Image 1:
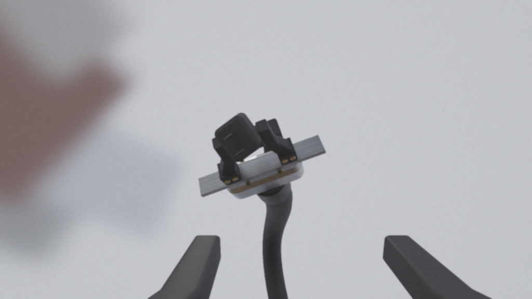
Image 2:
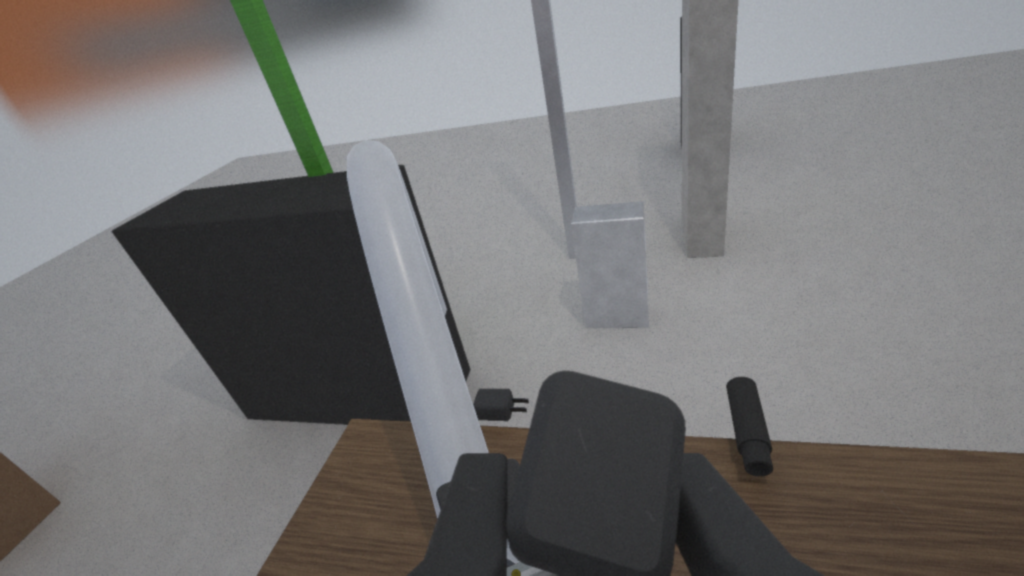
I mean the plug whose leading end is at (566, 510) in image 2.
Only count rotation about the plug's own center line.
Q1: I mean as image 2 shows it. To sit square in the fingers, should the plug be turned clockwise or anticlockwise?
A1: anticlockwise
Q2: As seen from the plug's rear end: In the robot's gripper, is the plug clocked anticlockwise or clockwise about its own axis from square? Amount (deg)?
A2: clockwise, 16 degrees
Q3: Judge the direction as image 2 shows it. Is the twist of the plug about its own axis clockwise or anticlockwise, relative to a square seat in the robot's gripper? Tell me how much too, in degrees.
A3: clockwise, 16 degrees
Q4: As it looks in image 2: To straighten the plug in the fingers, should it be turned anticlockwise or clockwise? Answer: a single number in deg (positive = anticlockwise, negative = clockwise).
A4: 16
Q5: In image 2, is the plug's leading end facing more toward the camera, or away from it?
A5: away
